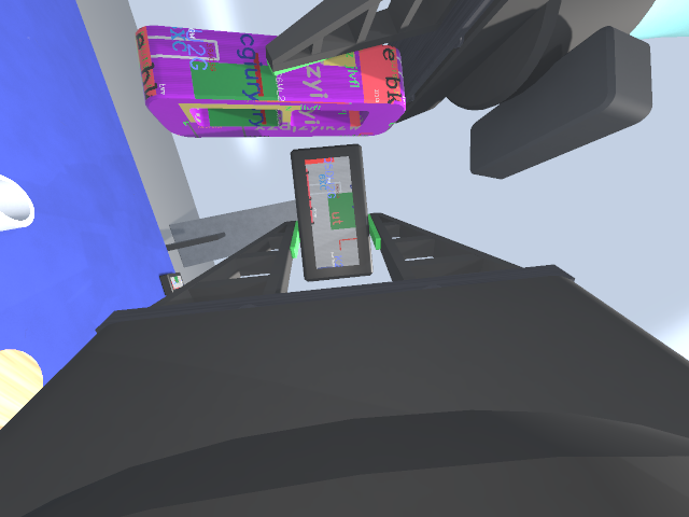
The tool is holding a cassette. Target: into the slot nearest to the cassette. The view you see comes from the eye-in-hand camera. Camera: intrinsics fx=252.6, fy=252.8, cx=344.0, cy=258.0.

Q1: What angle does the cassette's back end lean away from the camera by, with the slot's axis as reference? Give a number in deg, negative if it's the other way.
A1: 0.6

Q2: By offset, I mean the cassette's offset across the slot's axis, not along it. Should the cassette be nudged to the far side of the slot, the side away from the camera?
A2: No

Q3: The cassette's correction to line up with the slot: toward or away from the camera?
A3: Toward

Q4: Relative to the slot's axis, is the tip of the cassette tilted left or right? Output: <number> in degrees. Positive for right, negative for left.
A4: 1.1

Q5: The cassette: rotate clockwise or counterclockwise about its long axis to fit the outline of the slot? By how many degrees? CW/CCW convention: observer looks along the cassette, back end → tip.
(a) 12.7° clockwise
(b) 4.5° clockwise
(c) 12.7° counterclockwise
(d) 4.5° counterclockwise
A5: a

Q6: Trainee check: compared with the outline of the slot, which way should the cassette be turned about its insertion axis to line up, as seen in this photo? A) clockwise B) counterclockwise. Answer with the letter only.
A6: A

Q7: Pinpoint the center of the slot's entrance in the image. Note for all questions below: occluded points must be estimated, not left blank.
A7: (329, 118)

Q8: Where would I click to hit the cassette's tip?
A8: (326, 150)

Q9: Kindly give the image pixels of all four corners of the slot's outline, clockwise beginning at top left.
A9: (291, 109), (370, 110), (360, 126), (290, 126)

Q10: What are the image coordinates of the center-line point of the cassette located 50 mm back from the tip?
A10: (338, 270)

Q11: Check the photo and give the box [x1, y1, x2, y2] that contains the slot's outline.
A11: [290, 109, 370, 126]

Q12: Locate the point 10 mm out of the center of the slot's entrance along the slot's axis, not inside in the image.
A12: (332, 145)

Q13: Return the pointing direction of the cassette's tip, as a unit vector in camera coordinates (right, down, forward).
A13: [-0.10, -0.99, -0.06]

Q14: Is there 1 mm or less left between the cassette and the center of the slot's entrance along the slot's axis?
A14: No

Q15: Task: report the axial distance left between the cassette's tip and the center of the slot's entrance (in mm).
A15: 8.6 mm

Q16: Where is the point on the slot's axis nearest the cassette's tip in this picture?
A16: (332, 142)

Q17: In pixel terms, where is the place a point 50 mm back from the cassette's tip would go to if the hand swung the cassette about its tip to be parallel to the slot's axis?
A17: (340, 270)

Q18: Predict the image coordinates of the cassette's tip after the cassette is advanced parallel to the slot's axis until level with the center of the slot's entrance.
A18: (323, 129)

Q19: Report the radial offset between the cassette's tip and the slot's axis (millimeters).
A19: 8.2 mm
